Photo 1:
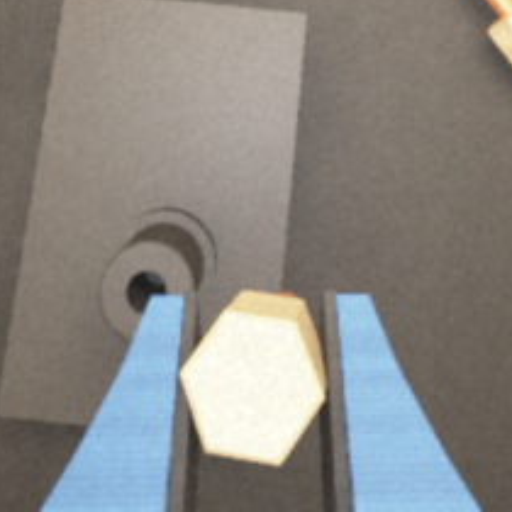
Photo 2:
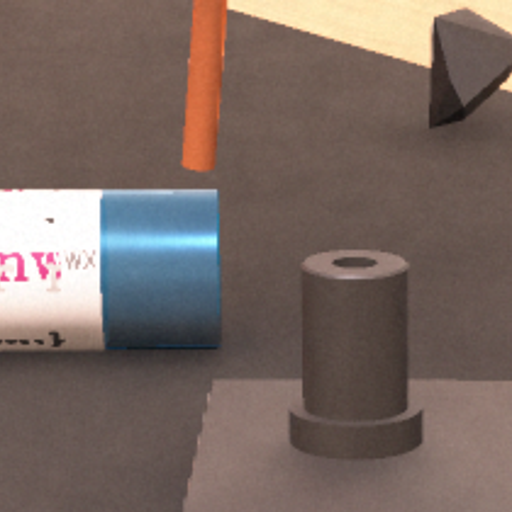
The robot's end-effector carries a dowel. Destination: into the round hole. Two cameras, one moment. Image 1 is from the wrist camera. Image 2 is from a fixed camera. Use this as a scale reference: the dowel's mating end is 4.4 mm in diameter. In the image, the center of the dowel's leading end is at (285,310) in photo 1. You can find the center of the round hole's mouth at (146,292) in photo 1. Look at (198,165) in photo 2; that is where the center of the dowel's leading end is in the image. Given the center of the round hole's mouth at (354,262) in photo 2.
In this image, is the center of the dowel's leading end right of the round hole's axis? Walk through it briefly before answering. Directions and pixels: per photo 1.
Leading end at (285,310), round hole at (146,292)
Gap along the axis ≈ 14.1 mm
Pushed straight in, it lands at (282,287)
Its miss has a component of 136.2 px right
Scale that way ≈ 6.49 px/mm
Offset = 136.2 / 6.49 = 21.0 mm
Answer: yes
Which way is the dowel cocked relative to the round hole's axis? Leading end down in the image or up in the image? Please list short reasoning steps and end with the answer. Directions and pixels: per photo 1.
Leading end at (285,310)
30 mm back along its center line: (264,355)
If it were straight, that would be at (293,385)
The difference has a component of 29.7 px up in the image
At about 10.98 px/mm, that's 29.7 / 10.98 = 2.7 mm
Its tail end leans asin(2.7 / 30) = 5° that way, so its leading end points down in the image
Answer: down
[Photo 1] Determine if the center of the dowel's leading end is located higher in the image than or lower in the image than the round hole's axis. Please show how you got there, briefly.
Leading end at (285,310), round hole at (146,292)
Gap along the axis ≈ 14.1 mm
Pushed straight in, it lands at (282,287)
Its miss has a component of 4.5 px up in the image
Scale that way ≈ 6.99 px/mm
Offset = 4.5 / 6.99 = 0.6 mm
Answer: higher
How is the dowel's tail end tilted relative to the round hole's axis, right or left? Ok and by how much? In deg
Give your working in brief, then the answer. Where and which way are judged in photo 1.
Leading end at (285,310)
30 mm back along its center line: (264,355)
If it were straight, that would be at (293,385)
The difference has a component of 28.4 px left
At about 9.96 px/mm, that's 28.4 / 9.96 = 2.9 mm
Its tail end leans asin(2.9 / 30) = 6° that way, so its leading end points right
Answer: left, 6°
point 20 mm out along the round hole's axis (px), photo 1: (123,327)
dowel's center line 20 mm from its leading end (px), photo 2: (209,21)
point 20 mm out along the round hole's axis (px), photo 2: (353,119)
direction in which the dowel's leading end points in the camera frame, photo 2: [-0.13, 0.90, 0.42]
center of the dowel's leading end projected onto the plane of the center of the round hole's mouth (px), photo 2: (201,266)
